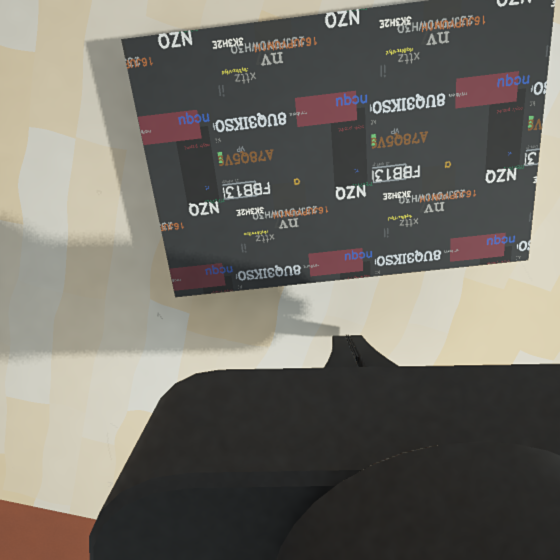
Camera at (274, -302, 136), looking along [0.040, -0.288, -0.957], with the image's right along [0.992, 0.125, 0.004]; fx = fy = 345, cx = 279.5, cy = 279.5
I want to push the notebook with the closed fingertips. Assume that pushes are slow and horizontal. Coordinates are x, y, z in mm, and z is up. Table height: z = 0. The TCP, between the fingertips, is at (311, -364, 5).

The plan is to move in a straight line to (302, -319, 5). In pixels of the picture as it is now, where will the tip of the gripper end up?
(344, 230)

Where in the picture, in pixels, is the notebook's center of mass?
(340, 160)

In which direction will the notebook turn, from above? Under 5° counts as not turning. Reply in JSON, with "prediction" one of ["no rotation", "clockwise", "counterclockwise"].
{"prediction": "no rotation"}
